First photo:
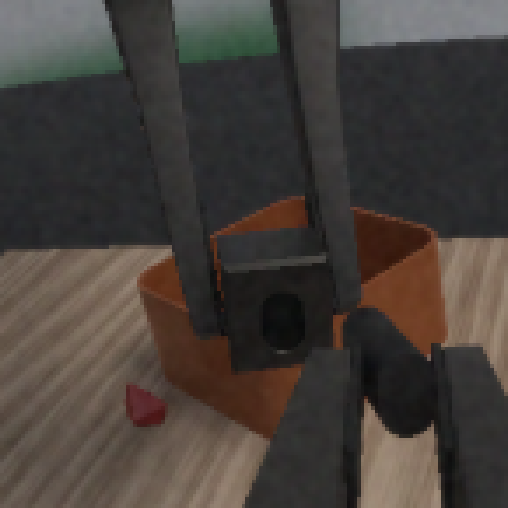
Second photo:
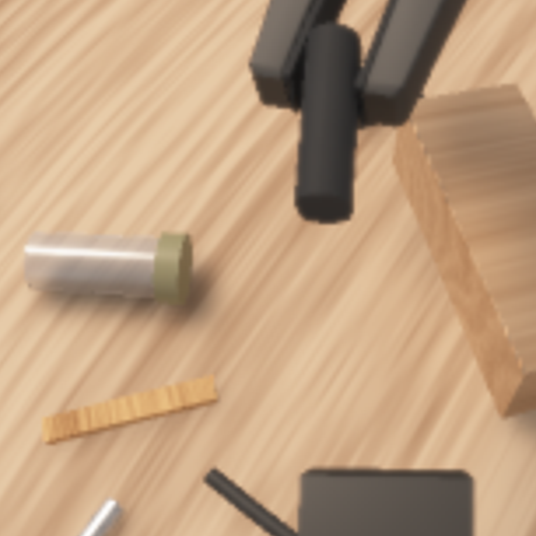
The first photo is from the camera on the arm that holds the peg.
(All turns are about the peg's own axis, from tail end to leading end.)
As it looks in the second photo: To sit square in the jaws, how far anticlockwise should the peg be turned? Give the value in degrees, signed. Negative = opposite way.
+2
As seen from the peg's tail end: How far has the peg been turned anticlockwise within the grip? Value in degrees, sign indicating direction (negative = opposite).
+2
